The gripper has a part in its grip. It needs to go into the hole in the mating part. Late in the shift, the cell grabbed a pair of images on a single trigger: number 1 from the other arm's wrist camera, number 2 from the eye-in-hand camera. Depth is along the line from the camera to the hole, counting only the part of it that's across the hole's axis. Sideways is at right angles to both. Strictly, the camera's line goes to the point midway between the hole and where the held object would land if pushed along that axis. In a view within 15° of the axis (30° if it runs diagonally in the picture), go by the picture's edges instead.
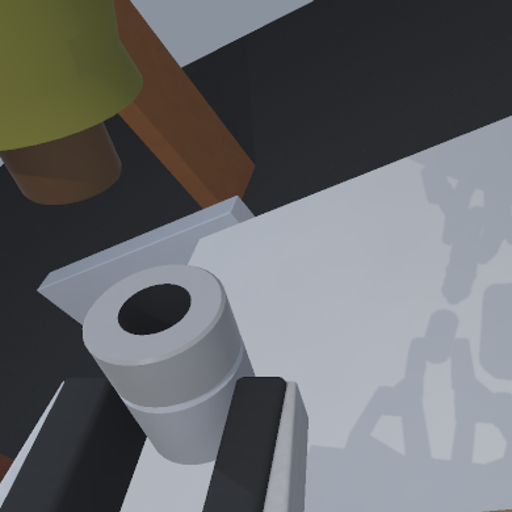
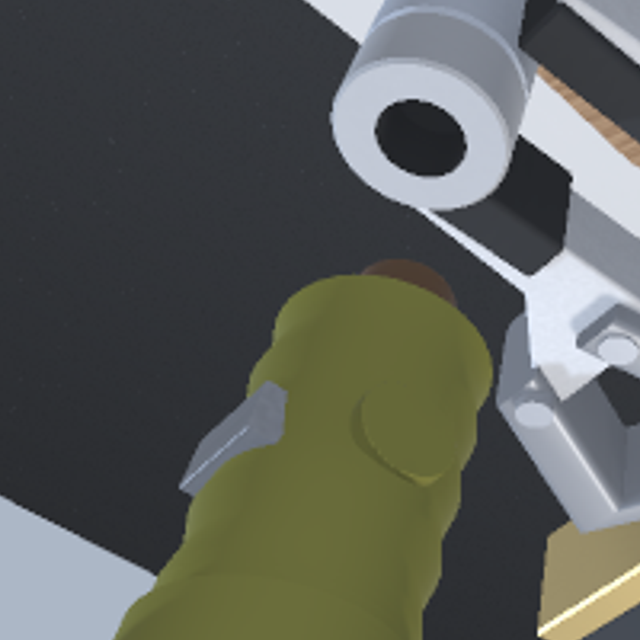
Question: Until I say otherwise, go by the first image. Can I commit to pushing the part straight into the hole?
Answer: Not yet. Move the part 1.1 mm right and 3.2 mm to the far side. Then guide it straight in.
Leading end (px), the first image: (74, 179)
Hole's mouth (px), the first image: (155, 308)
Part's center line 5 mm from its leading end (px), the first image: (47, 127)
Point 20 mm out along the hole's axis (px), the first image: (81, 160)
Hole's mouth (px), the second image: (421, 139)
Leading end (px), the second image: (407, 296)
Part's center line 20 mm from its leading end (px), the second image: (341, 480)
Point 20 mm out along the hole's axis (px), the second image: (365, 277)
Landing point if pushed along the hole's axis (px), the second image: (457, 155)
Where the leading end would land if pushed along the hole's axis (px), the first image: (153, 329)
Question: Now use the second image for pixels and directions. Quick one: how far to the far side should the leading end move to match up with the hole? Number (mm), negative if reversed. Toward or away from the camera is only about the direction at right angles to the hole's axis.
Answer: -0.2
